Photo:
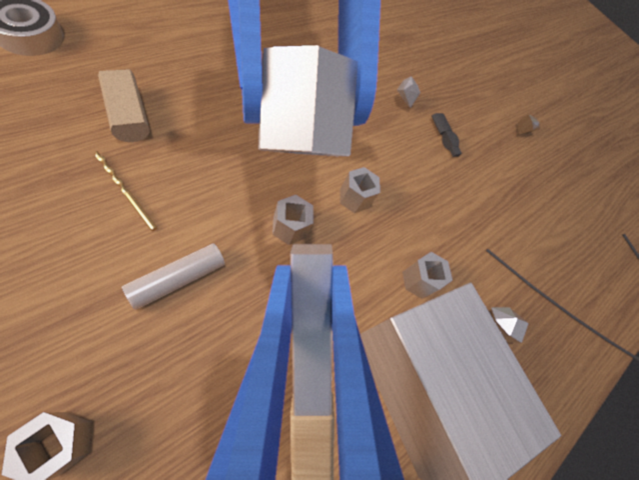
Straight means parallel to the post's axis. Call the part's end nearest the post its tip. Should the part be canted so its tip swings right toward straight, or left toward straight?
Right
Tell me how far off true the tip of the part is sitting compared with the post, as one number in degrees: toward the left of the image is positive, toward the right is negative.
4°
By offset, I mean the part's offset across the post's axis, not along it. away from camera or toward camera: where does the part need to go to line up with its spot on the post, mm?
away from camera, 9.4 mm
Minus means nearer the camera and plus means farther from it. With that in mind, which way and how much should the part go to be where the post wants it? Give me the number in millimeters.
+9.4 mm
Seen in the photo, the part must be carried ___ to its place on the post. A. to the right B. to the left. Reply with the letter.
A
